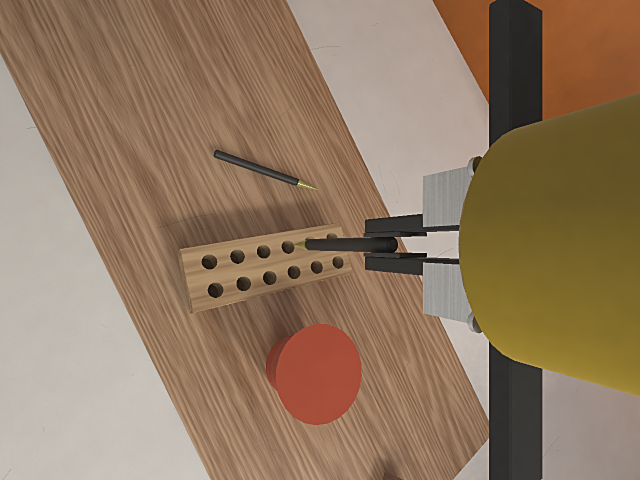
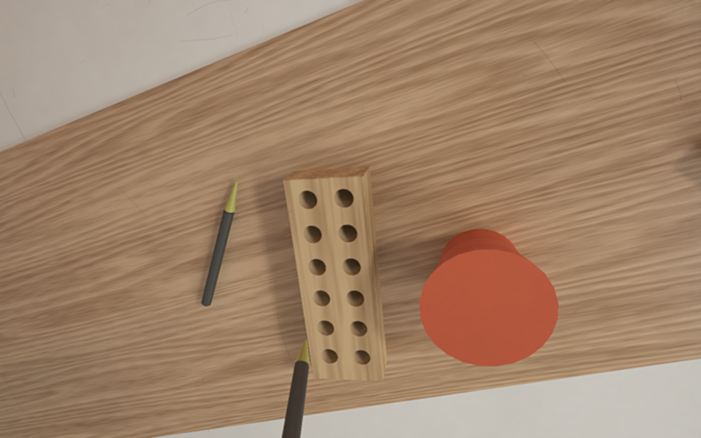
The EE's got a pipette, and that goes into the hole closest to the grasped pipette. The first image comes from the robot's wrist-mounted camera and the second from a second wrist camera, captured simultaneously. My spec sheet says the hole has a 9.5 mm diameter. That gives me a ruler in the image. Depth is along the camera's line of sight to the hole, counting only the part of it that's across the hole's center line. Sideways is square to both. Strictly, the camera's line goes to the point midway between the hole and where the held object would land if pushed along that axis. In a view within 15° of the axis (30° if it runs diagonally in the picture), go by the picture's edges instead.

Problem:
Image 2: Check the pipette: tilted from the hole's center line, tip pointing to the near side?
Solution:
no

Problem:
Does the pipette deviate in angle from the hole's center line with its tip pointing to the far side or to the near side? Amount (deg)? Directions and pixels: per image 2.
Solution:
7 degrees to the far side

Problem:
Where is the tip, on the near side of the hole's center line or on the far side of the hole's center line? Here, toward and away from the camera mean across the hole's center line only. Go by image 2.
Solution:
near side

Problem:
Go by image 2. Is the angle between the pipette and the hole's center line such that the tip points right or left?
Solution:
left

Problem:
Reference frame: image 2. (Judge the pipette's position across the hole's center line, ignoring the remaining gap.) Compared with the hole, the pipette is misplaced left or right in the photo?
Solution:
Right

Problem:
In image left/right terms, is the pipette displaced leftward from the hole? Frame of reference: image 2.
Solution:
No
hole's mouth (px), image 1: (263, 251)
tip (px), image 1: (294, 244)
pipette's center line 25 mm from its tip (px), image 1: (316, 244)
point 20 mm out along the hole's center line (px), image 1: (273, 245)
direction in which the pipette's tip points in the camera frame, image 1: [-0.49, 0.00, 0.87]
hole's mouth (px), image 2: (321, 298)
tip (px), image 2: (305, 340)
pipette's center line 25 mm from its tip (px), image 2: (300, 377)
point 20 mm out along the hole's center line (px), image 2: (311, 319)
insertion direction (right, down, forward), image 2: [0.19, -0.34, 0.92]
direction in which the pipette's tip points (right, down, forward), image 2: [-0.01, -0.30, 0.95]
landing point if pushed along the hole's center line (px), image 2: (328, 292)
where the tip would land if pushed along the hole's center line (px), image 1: (270, 257)
